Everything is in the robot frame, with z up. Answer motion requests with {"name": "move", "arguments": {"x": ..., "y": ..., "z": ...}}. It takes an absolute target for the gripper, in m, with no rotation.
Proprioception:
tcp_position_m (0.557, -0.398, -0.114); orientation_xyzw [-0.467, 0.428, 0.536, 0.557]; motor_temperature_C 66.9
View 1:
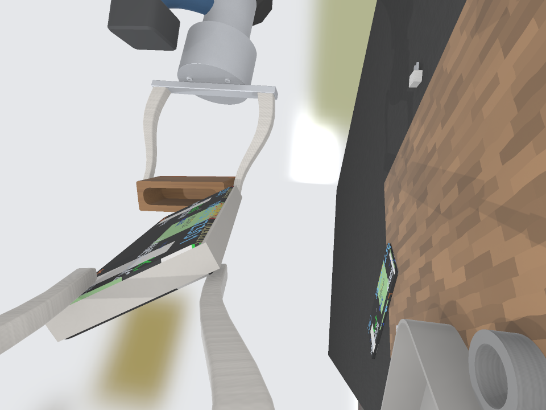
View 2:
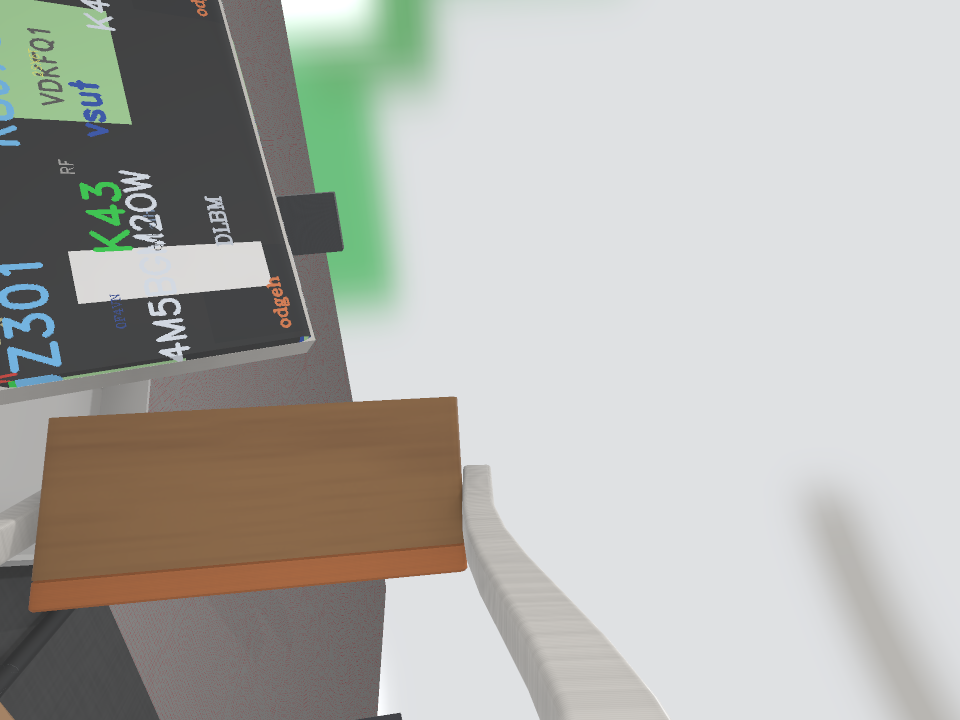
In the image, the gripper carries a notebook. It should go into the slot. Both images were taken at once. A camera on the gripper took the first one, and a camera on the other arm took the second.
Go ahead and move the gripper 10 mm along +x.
{"name": "move", "arguments": {"x": 0.567, "y": -0.398, "z": -0.114}}
